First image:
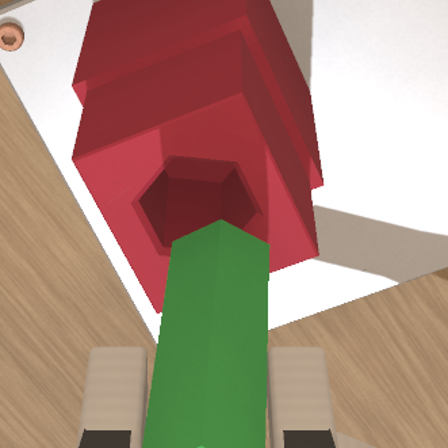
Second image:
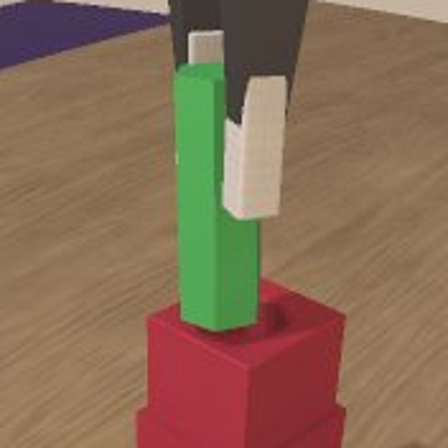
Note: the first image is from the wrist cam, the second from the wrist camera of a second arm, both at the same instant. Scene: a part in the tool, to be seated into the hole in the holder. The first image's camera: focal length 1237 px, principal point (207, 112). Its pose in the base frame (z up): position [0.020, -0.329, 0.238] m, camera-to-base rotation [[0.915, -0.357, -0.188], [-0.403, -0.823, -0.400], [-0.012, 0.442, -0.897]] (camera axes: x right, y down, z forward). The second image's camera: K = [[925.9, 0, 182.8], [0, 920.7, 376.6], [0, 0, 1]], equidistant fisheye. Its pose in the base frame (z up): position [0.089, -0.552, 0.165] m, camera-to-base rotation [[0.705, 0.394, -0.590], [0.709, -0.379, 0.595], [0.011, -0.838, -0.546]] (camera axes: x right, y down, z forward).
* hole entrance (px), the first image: (197, 209)
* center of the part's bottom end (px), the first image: (220, 266)
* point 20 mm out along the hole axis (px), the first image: (194, 281)
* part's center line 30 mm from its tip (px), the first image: (210, 391)
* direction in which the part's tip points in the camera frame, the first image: [0.06, -0.46, 0.89]
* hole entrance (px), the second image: (247, 314)
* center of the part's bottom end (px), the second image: (220, 311)
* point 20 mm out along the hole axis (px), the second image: (252, 228)
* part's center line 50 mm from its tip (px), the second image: (219, 71)
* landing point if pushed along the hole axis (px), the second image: (220, 328)
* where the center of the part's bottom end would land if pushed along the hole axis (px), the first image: (220, 252)
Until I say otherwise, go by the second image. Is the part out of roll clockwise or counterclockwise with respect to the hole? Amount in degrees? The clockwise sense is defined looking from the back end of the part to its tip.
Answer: clockwise, 24°
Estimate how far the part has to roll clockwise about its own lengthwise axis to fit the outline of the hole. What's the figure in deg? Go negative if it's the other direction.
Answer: -24
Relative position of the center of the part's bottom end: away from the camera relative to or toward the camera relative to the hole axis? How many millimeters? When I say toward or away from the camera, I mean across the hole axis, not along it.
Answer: toward, 6.8 mm
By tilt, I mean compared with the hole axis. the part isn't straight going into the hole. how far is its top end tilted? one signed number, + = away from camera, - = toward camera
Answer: +2°
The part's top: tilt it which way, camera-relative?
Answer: Toward the camera.
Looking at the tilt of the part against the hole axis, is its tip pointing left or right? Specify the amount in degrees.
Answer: right, 2°
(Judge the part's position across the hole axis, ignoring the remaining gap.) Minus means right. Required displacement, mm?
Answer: -5.6 mm
